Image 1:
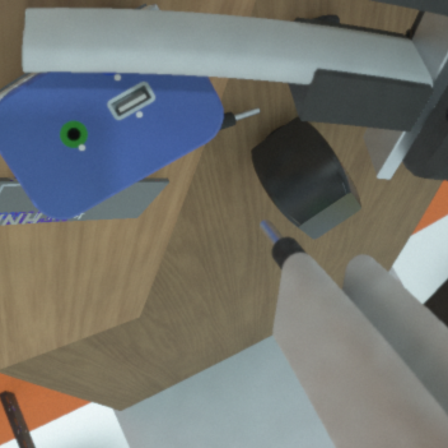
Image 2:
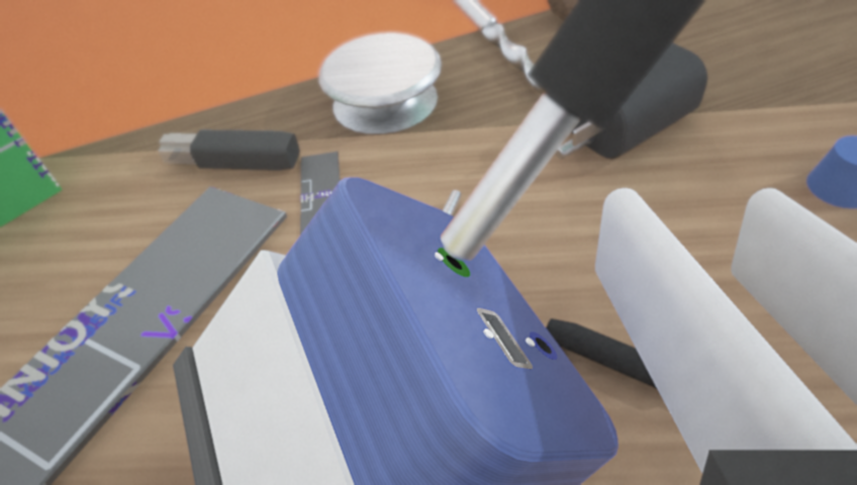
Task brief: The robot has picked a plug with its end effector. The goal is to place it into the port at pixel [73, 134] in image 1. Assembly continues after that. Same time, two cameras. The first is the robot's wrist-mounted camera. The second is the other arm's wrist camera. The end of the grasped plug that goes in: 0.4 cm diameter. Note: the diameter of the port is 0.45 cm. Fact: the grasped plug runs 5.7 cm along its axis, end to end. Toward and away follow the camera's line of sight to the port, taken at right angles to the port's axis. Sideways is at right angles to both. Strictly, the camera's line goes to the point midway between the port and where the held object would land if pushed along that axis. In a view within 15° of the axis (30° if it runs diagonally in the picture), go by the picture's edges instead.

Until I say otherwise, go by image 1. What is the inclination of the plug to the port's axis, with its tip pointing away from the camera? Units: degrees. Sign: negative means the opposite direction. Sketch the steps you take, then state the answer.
If it were straight, the plug would be seen about 25° from end-on
It's seen about 30° from end-on
Its tail end leans 30 - 25 = 5° away from the camera, so its tip points towards the camera
Answer: -5
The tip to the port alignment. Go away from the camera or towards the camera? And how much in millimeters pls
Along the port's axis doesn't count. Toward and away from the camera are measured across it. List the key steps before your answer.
Image 1: tip at (265, 224), port at (73, 134)
Image 2: tip at (454, 250), port at (454, 262)
Let g be the gap along the axis, d the offset away from image 1's camera, and s the offset to the right in image 1
s ≈ 36.0 mm
In image 1 it looks 26.2 mm out along the axis: 0.17 g + 0.83 d - 0.54 s = 26.2
In image 2 it looks 0.9 mm out along the axis: 0.94 g - 0.28 d - 0.2 s = 0.9
Solving: g = 23.6 mm, d = 50.2 mm
Answer: 50.2 mm towards
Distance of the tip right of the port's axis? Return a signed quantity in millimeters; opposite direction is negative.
36.0
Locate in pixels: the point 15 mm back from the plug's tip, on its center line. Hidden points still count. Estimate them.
(281, 245)
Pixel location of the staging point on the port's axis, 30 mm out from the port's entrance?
(74, 152)
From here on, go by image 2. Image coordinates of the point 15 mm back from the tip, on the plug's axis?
(545, 128)
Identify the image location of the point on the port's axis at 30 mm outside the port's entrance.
(548, 153)
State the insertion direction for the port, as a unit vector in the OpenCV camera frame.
[-0.60, 0.72, 0.35]
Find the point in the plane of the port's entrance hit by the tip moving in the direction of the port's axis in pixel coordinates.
(326, 398)
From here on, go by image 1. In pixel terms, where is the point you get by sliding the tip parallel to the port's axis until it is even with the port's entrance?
(244, 202)
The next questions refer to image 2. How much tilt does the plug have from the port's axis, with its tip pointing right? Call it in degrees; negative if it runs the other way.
4
